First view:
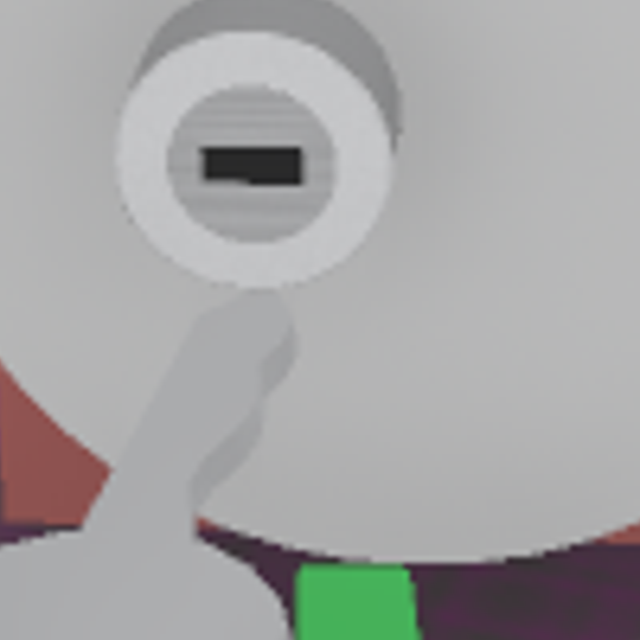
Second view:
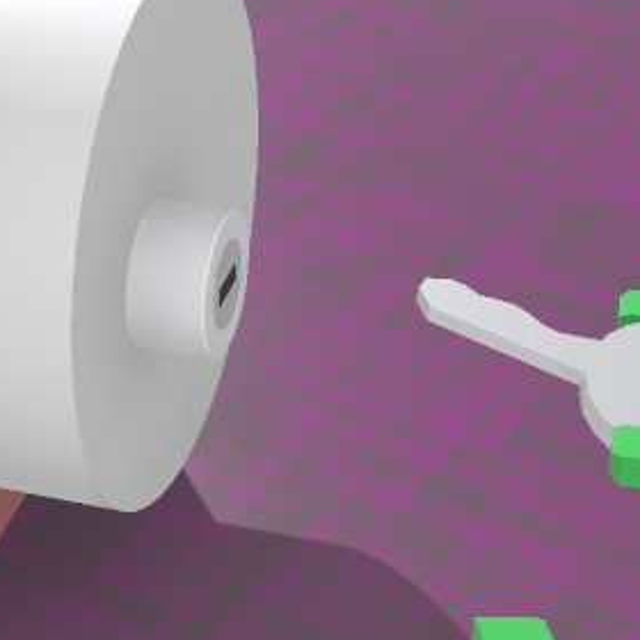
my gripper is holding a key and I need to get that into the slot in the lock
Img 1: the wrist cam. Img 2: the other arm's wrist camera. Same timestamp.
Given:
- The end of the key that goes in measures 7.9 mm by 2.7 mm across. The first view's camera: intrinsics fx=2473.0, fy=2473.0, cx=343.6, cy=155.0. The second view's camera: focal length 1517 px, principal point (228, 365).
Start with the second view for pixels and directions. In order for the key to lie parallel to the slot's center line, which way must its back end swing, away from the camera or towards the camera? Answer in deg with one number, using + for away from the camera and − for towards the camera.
5
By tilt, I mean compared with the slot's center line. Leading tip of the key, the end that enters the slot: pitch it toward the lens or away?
Toward the lens
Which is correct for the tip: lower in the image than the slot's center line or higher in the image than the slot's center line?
higher
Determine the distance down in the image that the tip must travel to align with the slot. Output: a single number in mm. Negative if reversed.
3.4
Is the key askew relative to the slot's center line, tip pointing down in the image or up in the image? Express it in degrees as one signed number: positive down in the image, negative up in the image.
-15
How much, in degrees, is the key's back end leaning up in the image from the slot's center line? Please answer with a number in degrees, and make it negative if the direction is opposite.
-15
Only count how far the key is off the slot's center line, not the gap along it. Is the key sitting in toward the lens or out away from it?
out
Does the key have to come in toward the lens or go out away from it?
in
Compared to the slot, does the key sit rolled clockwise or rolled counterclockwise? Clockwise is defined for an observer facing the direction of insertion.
counterclockwise
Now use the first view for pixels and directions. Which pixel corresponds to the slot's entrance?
(251, 165)
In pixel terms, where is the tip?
(267, 309)
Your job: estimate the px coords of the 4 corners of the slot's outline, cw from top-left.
(199, 146), (303, 148), (303, 185), (200, 182)
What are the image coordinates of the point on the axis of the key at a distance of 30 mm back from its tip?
(121, 594)
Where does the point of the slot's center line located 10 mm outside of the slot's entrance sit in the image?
(238, 217)
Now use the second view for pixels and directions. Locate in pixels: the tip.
(421, 289)
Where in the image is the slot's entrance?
(227, 284)
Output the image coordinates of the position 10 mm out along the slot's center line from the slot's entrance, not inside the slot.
(292, 294)
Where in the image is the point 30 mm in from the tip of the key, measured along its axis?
(614, 371)
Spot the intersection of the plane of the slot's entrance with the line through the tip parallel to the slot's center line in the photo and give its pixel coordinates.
(235, 262)
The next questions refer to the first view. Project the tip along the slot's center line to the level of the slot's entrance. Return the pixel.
(300, 151)
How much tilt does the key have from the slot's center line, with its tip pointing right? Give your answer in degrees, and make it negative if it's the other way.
9
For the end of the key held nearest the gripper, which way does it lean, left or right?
left
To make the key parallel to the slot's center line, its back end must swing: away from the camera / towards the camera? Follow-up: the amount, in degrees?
towards, 12 degrees
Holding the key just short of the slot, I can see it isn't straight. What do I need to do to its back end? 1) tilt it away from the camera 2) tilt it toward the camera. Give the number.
2
